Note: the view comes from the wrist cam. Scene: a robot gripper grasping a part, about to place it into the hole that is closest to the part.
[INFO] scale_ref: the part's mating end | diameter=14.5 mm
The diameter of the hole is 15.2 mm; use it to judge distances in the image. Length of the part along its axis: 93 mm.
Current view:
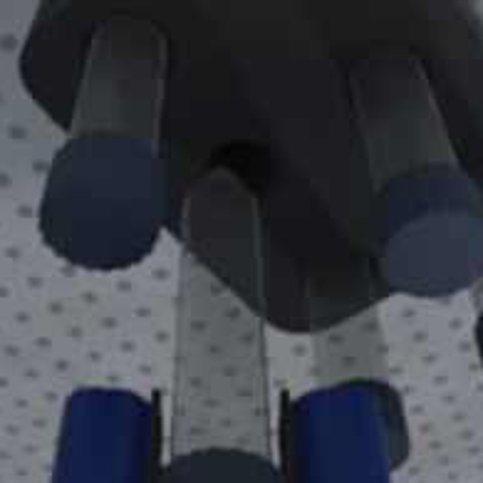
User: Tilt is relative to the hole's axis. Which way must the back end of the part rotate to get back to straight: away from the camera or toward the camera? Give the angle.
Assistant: Away from the camera, 4°
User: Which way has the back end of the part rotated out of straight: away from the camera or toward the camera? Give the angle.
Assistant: Toward the camera, 4°
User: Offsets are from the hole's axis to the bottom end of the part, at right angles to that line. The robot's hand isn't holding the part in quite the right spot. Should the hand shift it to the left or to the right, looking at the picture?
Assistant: It should shift it to the right.
